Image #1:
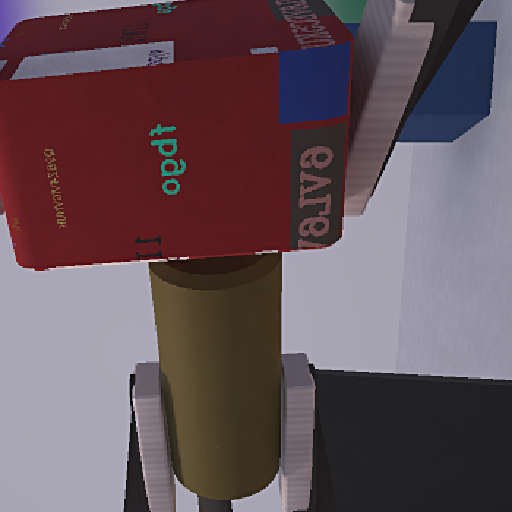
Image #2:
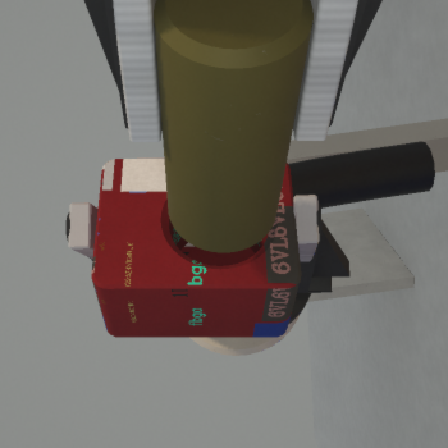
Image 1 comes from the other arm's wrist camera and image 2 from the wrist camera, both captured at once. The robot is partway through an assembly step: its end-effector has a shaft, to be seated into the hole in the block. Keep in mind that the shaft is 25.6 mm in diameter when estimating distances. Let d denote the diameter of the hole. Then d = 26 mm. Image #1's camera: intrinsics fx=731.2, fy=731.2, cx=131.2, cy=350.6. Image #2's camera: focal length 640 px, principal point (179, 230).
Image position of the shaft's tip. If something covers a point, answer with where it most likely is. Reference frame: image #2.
(222, 210)
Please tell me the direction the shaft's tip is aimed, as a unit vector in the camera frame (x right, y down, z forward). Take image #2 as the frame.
[0.03, 0.53, 0.85]
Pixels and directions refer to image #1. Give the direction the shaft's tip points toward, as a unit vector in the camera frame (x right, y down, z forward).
[-0.12, -0.79, -0.60]
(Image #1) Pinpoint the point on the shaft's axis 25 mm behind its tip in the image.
(219, 349)
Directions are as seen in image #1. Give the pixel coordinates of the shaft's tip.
(213, 244)
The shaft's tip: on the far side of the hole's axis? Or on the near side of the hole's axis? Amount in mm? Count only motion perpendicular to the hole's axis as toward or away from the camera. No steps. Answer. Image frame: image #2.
near side, 5.2 mm
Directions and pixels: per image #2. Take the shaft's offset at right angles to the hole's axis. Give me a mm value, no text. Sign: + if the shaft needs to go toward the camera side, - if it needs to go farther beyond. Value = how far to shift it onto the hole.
-5.2
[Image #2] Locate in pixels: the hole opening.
(219, 218)
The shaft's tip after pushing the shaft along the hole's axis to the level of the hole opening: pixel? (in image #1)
(210, 190)
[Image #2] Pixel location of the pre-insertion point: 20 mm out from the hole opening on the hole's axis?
(221, 169)
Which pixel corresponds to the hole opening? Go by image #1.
(210, 202)
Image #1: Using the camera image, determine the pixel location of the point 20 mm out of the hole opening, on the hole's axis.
(215, 299)
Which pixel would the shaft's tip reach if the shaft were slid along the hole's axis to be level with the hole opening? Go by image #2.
(220, 235)
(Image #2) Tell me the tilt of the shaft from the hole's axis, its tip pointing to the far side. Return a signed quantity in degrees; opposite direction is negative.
2
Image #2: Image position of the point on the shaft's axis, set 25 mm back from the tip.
(225, 142)
